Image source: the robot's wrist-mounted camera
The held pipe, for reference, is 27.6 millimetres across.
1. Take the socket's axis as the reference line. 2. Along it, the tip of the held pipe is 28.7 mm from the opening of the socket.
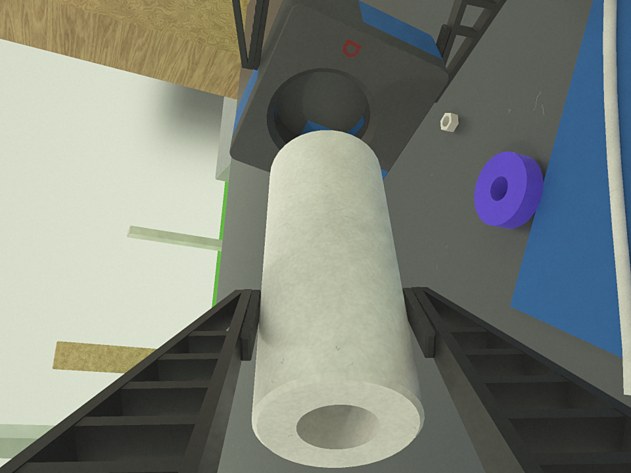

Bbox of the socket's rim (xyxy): [273, 75, 370, 161]
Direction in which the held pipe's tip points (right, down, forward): [-0.02, -0.66, 0.75]
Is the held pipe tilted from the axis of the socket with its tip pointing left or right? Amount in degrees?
0 degrees
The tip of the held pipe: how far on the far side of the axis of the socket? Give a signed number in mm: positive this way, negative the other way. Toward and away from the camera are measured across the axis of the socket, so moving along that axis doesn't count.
-0.1
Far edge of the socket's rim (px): [324, 161]
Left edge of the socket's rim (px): [273, 123]
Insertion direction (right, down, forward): [-0.02, -0.66, 0.75]
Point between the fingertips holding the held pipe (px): [331, 298]
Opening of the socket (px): [322, 120]
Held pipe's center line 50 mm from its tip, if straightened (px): [334, 337]
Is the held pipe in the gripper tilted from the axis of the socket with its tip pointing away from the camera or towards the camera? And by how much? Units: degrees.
0 degrees
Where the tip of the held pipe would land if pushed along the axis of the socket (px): [322, 120]
